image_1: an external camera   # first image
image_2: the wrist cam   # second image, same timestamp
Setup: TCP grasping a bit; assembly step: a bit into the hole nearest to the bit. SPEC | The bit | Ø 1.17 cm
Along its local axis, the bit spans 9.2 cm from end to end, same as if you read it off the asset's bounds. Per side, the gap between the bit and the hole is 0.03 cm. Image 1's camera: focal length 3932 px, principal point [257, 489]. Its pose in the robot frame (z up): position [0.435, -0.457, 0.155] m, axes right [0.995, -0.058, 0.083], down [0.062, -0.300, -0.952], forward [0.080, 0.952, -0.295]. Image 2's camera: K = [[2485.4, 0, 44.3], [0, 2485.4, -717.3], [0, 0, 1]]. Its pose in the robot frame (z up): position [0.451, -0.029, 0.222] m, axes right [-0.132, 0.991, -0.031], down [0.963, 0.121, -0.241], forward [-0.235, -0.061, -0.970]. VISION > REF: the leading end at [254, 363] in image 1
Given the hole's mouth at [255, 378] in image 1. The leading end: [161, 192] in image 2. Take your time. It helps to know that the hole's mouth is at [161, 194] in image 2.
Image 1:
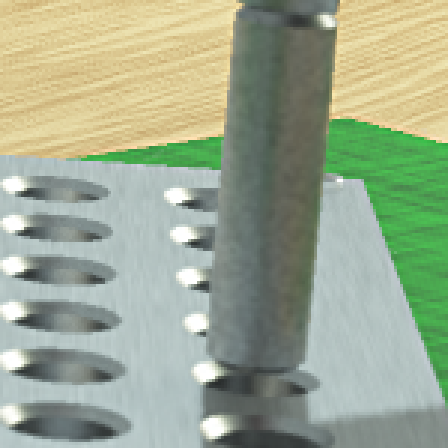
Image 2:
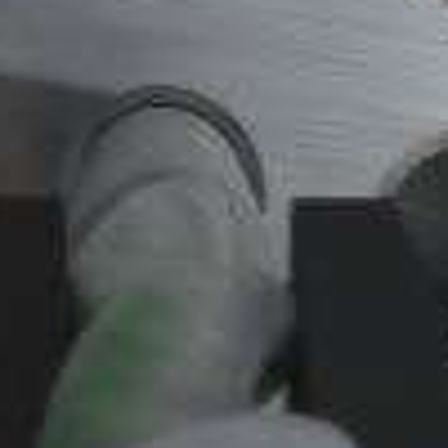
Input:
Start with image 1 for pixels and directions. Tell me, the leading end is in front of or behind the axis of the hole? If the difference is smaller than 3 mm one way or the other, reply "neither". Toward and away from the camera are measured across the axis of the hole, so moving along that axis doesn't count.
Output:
neither
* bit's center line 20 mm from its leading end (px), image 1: [270, 193]
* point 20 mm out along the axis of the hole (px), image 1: [270, 208]
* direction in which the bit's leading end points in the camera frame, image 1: [-0.09, 0.95, 0.29]
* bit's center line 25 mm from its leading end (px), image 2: [167, 242]
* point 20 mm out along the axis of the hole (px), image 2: [166, 230]
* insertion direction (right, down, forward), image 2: [0.03, 0.24, 0.97]
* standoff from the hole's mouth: 1.8 mm
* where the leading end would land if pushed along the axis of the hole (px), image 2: [161, 190]
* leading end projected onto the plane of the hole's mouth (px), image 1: [253, 378]
